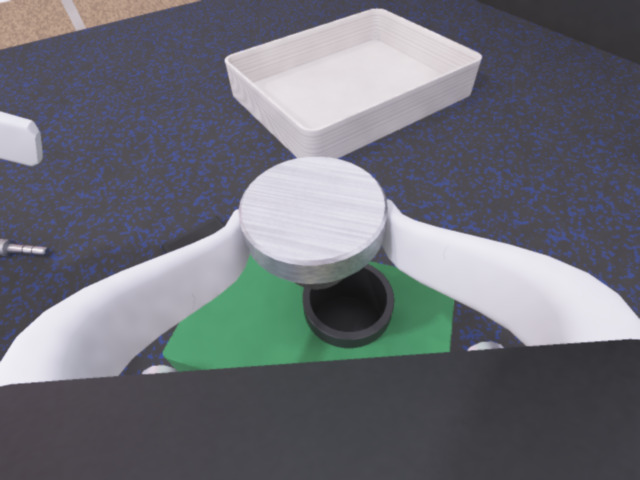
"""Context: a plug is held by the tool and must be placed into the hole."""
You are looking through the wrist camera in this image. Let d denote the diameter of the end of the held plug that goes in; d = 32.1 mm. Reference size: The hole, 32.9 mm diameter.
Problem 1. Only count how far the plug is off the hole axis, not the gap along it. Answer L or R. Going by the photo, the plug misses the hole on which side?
L

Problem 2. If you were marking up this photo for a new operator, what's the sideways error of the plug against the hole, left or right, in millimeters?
Left, 12.0 mm

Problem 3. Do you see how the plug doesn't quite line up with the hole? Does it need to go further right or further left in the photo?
It needs to go further right.

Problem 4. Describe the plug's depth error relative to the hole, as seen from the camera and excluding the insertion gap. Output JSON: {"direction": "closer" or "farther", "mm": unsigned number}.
{"direction": "closer", "mm": 1.6}
